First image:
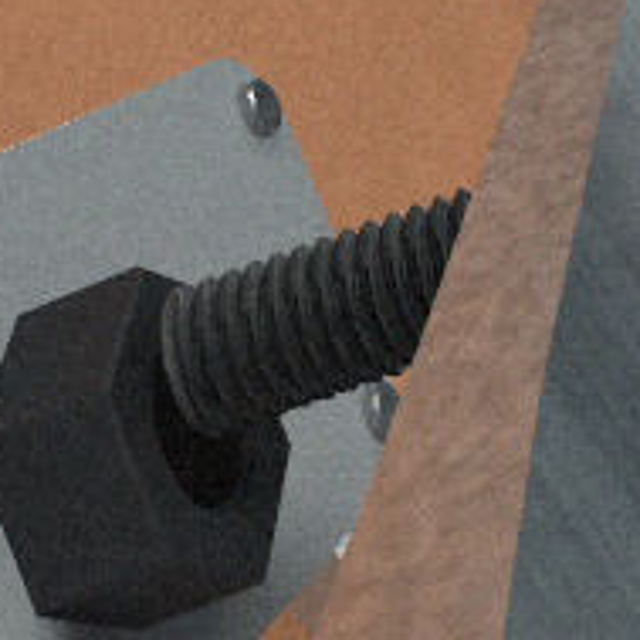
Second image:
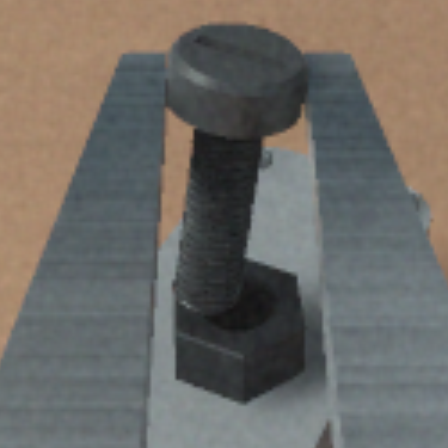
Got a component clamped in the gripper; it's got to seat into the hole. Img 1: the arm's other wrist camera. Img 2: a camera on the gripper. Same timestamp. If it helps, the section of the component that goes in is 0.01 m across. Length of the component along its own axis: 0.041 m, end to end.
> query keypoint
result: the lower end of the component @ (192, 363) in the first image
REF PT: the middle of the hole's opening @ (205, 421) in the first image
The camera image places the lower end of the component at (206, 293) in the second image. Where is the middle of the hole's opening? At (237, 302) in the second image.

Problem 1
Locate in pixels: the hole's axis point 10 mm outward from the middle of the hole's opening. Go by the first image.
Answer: (338, 368)
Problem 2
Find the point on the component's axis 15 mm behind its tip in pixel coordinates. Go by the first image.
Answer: (409, 288)
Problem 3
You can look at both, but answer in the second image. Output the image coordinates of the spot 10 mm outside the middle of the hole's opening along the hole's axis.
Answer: (238, 252)
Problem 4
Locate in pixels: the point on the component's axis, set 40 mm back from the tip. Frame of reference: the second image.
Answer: (239, 60)
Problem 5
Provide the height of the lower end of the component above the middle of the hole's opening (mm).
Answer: 1.9 mm
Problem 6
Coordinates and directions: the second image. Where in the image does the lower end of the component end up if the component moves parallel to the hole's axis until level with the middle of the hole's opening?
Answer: (206, 302)
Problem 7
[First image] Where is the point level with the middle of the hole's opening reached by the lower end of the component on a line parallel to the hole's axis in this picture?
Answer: (167, 373)
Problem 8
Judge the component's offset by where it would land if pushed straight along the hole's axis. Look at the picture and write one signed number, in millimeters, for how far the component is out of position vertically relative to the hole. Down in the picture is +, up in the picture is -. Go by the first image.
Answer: -3.7 mm
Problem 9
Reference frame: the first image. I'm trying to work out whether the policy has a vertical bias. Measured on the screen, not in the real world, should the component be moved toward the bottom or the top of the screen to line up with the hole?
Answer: Bottom
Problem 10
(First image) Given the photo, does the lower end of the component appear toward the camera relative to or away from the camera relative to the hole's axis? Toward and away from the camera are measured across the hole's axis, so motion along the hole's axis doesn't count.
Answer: Toward
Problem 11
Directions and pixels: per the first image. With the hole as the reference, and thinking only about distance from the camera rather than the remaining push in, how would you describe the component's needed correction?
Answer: Further from the camera
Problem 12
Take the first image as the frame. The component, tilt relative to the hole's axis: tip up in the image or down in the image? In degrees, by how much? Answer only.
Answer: Up, 3°
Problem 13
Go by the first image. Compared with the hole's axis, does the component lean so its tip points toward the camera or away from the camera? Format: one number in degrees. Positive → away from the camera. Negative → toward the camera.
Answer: -8
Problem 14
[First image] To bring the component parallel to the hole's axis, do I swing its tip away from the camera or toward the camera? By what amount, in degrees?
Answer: Away, 8°
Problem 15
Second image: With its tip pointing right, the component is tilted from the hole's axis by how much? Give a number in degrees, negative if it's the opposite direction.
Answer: -7
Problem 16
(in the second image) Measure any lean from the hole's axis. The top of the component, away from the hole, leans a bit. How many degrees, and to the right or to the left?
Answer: 7° to the right
